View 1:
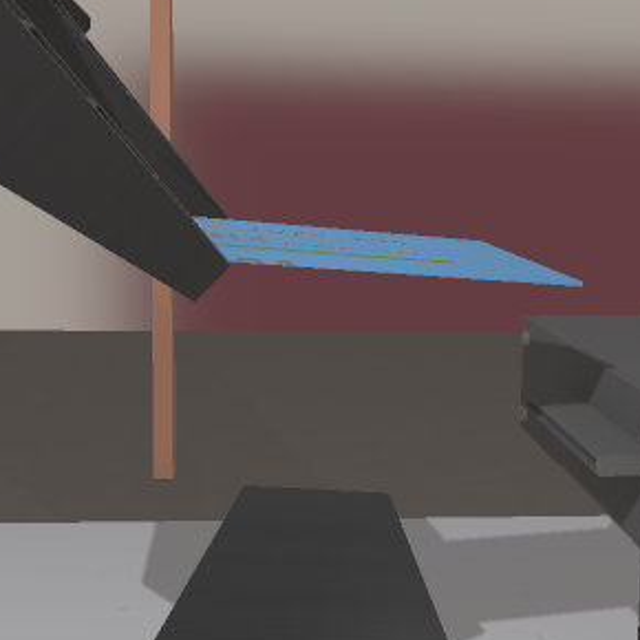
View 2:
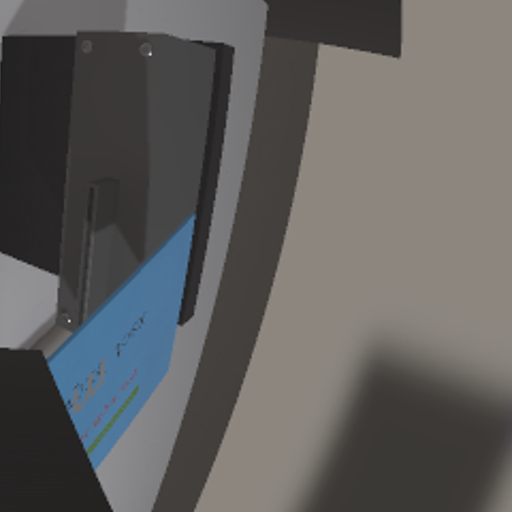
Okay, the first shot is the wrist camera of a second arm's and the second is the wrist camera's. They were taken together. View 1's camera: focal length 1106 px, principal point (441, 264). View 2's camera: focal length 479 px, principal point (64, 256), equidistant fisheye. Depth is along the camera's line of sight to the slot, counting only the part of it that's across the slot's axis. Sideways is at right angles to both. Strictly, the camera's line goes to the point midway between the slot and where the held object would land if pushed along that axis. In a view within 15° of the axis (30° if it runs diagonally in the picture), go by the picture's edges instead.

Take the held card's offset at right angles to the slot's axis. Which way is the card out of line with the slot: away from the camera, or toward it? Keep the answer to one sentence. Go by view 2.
It is out of line toward the camera.
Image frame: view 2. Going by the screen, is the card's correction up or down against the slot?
The correction is up on the screen.
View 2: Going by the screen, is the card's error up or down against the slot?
The error is down on the screen.
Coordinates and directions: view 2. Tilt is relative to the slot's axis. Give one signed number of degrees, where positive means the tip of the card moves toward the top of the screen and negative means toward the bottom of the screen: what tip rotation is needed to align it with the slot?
-11
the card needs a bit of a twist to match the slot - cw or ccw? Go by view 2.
ccw
